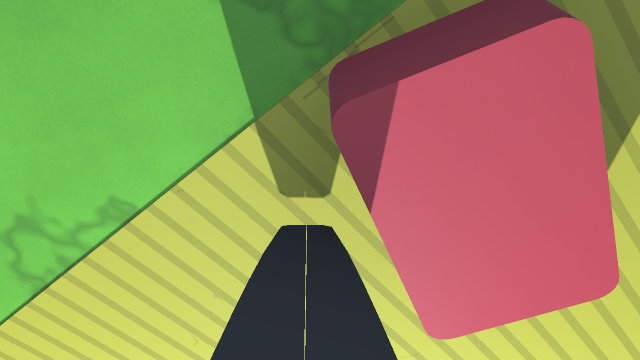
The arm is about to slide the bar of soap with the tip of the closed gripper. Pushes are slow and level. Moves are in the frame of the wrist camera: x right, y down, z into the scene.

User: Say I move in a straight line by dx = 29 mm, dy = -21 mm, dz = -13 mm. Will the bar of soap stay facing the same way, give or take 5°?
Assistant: No.
